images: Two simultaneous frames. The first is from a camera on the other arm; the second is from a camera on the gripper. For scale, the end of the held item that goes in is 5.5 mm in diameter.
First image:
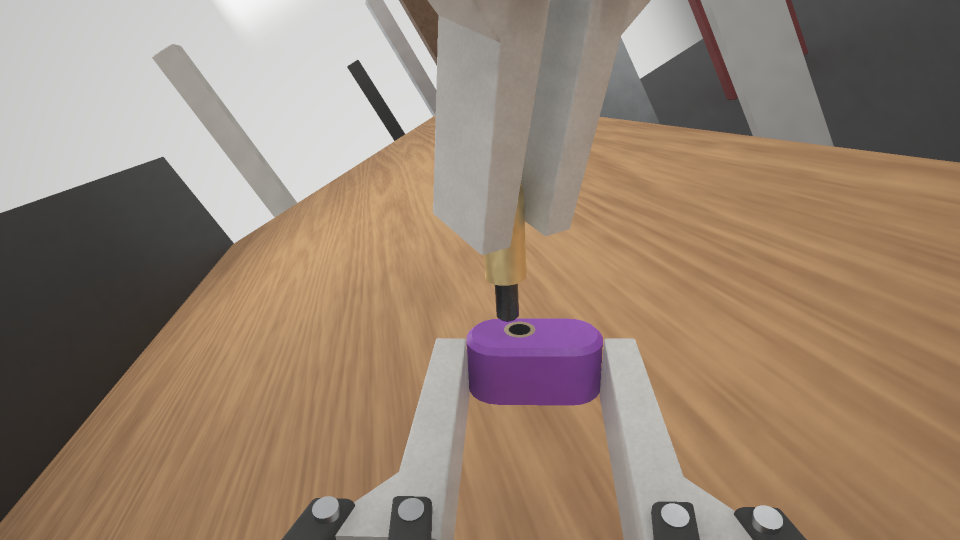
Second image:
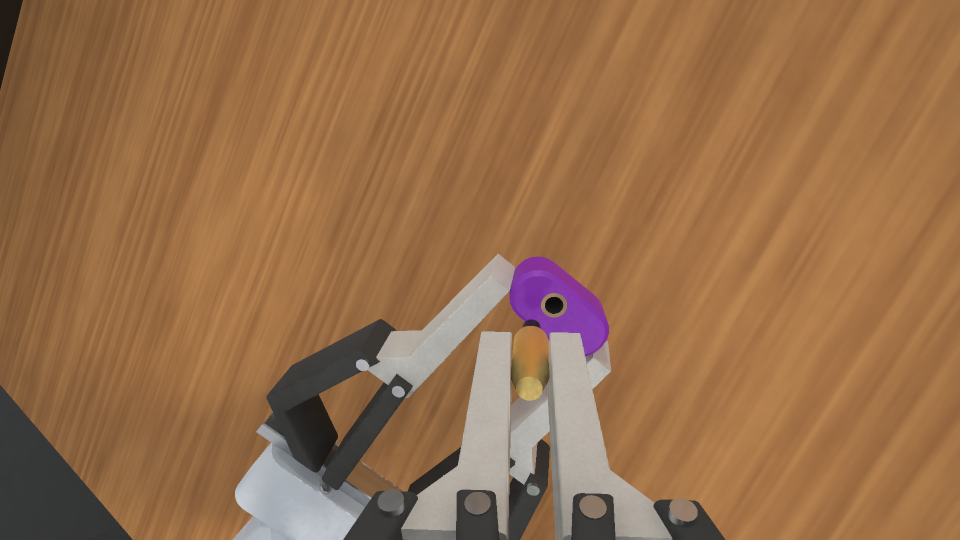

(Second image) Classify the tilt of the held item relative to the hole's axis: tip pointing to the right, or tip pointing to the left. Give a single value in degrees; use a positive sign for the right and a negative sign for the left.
1
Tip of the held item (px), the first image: (507, 317)
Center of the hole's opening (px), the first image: (519, 329)
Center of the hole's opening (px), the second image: (554, 305)
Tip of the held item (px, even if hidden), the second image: (531, 326)
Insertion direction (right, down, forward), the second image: [0.07, -0.31, 0.95]
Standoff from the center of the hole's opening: 7.6 mm
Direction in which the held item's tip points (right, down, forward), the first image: [0.06, 0.91, 0.41]
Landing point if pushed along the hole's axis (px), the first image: (508, 344)
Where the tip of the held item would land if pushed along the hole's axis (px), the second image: (531, 317)
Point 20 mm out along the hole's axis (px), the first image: (519, 258)
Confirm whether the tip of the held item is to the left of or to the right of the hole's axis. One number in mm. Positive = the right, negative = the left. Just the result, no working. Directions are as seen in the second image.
-7.2
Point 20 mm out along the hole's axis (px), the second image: (557, 331)
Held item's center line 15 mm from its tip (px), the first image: (505, 260)
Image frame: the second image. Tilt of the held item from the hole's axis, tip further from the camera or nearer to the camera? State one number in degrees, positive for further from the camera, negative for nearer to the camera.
1
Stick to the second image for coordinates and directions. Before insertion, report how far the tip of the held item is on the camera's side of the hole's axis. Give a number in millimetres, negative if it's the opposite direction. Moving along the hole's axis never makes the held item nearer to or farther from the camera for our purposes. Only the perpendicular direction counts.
-3.5
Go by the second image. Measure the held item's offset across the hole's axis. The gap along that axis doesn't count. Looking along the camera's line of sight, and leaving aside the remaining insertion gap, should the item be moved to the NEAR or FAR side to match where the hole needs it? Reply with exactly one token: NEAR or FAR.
NEAR
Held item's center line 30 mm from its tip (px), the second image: (529, 372)
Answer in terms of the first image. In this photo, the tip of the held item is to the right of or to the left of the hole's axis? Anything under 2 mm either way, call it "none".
Left
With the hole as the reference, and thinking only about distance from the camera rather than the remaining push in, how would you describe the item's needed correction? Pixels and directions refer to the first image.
Further from the camera
